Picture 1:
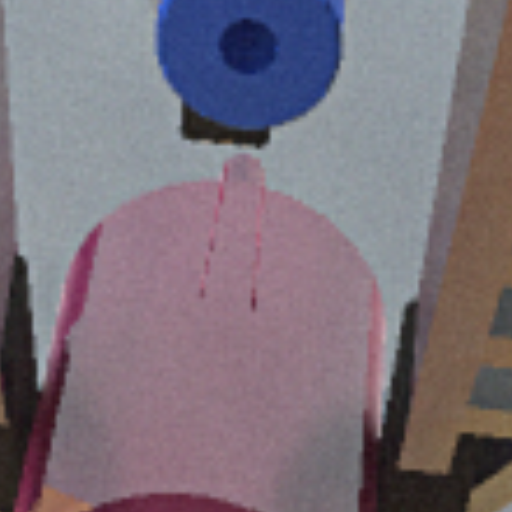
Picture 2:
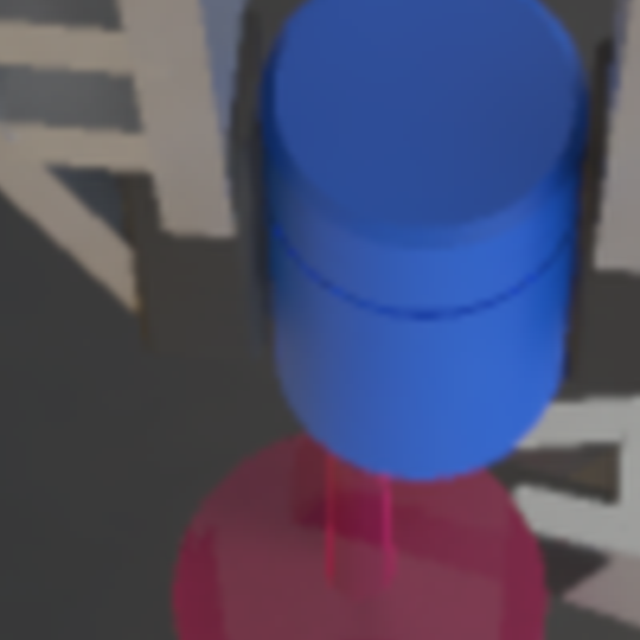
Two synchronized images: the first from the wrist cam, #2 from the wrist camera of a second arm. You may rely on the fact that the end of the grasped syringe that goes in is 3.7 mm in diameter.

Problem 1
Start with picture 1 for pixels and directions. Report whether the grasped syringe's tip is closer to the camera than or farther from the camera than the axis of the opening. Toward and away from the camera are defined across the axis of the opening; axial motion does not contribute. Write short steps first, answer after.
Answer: Picture 1: tip at (244, 172), opening at (248, 47)
Picture 2: tip at (357, 443), opening at (419, 351)
Let g be the gap along the axis, d the offset away from picture 1's camera, and s the offset to the right in picture 1
s ≈ 0.5 mm
In picture 1 it looks 8.4 mm out along the axis: 0.46 g + 0.89 d = 8.4
In picture 2 it looks -3.1 mm across the axis (right is positive): -1.0 d + 0.05 s = -3.1
Solving: g = 12.2 mm, d = 3.1 mm
=> Farther
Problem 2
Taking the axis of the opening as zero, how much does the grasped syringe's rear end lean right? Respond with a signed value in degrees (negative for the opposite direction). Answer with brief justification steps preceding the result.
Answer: Tip at (244, 172)
30 mm back along its center line: (210, 424)
If it were straight, that would be at (221, 426)
The difference has a component of 11.2 px left
At about 16.24 px/mm, that's 11.2 / 16.24 = 0.7 mm
Its rear end leans asin(0.7 / 30) = 1° that way, so its tip points right
=> -1
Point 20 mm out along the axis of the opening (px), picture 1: (235, 192)
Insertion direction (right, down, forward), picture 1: [0.00, -0.72, 0.69]
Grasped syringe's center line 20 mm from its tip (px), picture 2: (360, 597)
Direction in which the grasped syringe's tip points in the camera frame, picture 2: [0.06, -0.35, -0.93]
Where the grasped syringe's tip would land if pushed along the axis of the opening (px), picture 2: (355, 338)
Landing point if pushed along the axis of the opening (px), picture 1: (251, 86)
